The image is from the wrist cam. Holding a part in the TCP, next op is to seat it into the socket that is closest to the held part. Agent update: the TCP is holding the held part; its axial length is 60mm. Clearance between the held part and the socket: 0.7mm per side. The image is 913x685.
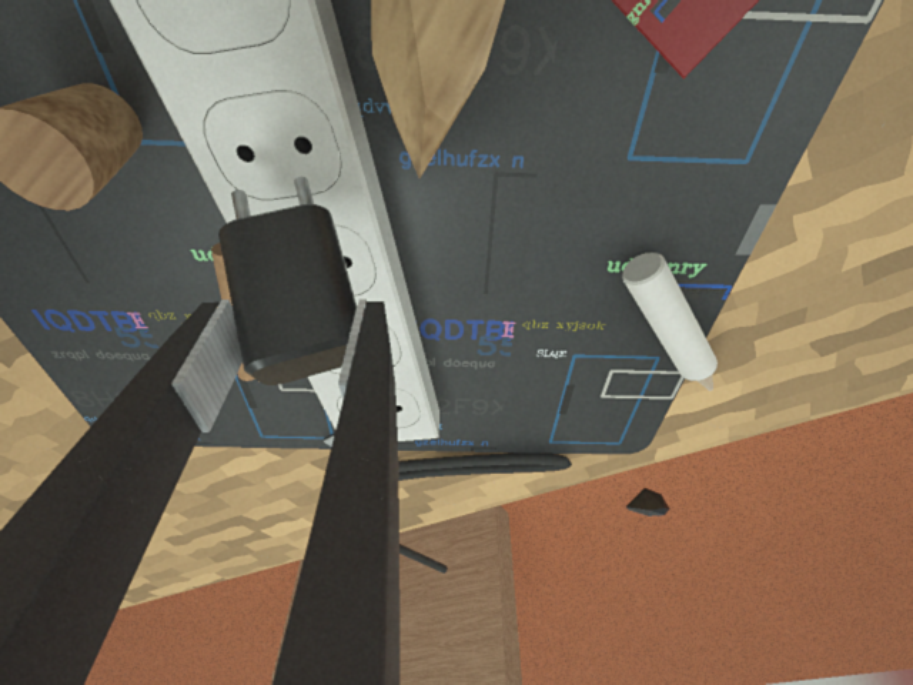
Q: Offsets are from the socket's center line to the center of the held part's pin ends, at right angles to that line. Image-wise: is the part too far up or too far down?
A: Too far down

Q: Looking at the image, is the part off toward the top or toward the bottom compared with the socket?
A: It's off toward the bottom of the image.

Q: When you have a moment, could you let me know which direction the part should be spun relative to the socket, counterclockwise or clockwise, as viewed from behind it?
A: Counterclockwise

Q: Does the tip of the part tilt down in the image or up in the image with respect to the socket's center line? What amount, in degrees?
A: 28° up

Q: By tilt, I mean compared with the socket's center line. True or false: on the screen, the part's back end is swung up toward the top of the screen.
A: False

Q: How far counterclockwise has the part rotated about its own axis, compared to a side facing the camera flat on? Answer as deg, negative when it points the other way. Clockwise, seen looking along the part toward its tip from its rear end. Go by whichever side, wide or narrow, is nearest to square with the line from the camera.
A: +9

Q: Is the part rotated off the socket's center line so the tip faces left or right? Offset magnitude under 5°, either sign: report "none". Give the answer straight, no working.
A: Left

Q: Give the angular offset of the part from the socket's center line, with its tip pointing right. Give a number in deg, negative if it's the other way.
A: -18

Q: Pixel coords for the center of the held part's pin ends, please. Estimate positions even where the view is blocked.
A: [269, 186]

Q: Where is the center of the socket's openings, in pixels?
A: [274, 149]

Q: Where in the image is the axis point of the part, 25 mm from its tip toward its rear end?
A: [286, 255]

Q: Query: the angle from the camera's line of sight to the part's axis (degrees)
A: 52

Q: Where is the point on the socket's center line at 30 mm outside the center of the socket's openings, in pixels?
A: [241, 192]

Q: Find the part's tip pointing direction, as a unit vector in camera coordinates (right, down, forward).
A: [-0.30, -0.91, 0.28]

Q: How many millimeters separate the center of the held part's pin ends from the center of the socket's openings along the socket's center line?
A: 9.8 mm

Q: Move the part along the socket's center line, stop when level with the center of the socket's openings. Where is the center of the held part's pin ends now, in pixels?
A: [278, 173]

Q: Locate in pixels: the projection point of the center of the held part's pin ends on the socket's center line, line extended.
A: [264, 162]
